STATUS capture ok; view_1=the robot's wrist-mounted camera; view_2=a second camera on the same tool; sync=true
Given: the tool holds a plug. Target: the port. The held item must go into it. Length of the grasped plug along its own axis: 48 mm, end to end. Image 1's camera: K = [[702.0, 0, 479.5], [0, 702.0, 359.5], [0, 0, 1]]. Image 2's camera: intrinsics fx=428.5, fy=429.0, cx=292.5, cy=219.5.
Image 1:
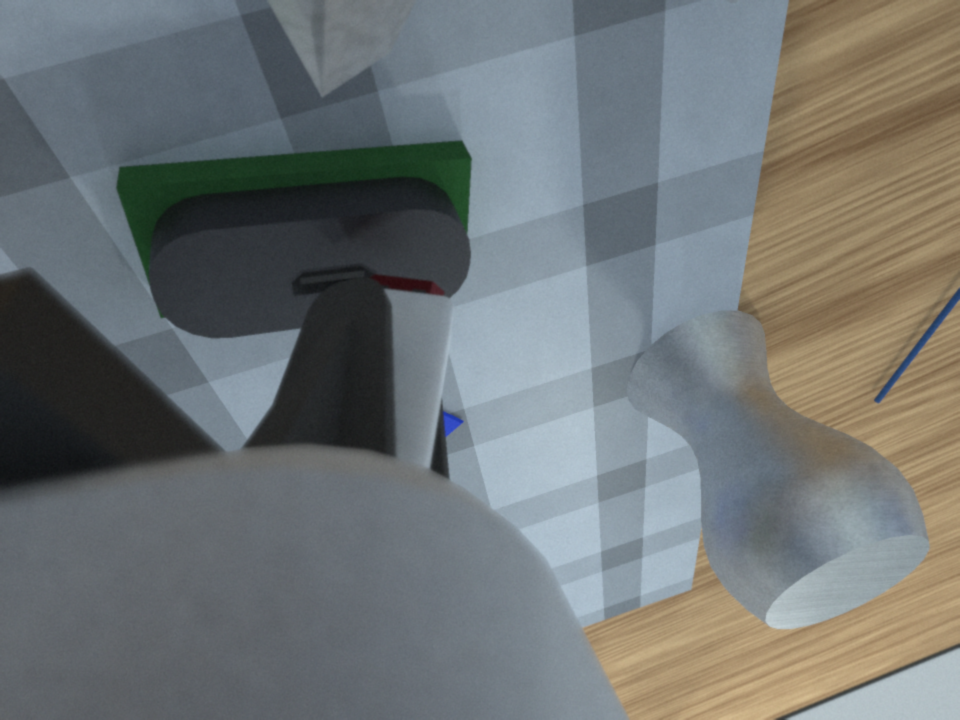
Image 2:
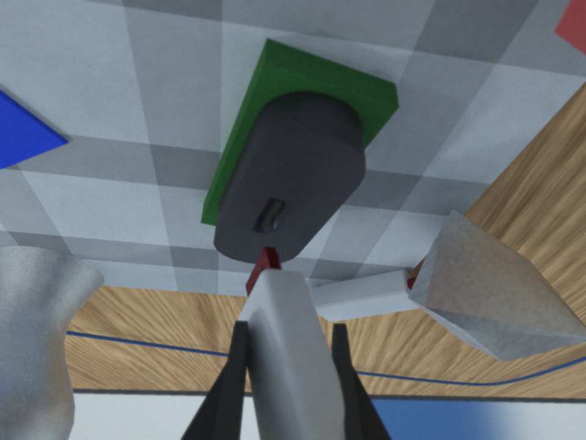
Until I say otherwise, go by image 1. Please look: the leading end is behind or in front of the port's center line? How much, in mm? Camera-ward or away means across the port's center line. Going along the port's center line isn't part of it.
In front, 0.3 mm
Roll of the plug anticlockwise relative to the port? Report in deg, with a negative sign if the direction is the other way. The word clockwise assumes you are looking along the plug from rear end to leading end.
-4
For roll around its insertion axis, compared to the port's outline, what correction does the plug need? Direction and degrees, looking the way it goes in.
Counterclockwise 4°
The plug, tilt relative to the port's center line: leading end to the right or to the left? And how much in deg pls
Right, 18°
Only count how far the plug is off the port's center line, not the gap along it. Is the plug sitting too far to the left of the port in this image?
No
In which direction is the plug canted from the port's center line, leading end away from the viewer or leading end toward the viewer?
Away
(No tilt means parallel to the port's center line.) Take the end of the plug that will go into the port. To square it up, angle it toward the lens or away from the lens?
Toward the lens
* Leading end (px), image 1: (403, 288)
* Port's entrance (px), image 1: (333, 280)
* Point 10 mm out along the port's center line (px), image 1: (341, 316)
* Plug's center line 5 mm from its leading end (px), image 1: (399, 303)
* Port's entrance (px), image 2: (271, 217)
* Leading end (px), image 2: (262, 266)
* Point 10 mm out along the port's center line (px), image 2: (268, 256)
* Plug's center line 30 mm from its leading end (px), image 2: (291, 380)
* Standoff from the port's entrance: 7.1 mm
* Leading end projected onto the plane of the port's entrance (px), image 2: (264, 241)
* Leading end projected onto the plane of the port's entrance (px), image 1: (395, 263)
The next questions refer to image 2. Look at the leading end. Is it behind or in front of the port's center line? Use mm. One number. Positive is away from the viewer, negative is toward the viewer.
11.2
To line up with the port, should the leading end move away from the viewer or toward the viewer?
Toward
